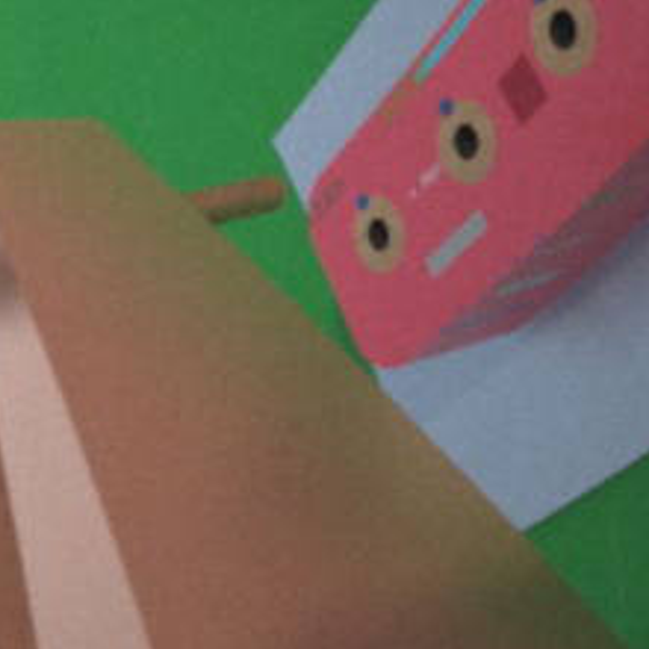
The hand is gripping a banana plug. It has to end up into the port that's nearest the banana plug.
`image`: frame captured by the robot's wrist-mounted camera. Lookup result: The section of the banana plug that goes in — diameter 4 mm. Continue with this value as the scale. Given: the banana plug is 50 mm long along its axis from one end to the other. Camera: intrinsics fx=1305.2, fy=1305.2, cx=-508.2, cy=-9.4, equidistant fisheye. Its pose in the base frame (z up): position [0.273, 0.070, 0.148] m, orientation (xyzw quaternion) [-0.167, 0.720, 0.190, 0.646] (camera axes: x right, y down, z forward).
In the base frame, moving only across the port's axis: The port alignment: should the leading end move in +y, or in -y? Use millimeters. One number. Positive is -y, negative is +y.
2.8

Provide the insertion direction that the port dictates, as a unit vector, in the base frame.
[0.00, 0.00, -1.00]

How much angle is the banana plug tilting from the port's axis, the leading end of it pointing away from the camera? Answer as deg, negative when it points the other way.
-2.6

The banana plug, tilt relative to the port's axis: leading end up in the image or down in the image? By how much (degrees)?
up, 2.8 deg

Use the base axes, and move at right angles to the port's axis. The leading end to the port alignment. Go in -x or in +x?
-x

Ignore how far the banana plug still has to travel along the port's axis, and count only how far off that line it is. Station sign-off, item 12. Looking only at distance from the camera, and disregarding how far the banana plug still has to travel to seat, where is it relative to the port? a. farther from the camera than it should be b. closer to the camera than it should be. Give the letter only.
a

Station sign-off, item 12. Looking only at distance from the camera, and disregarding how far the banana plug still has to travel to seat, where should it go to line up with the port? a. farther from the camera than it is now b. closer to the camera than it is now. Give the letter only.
b

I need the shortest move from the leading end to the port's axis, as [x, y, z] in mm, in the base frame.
[-0.7, -2.8, 0.0]

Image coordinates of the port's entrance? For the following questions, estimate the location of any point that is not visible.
(466, 141)

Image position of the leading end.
(277, 191)

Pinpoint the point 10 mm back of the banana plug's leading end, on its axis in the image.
(204, 208)

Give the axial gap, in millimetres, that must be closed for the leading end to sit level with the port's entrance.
28.9 mm

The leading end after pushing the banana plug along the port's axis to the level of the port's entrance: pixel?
(454, 158)
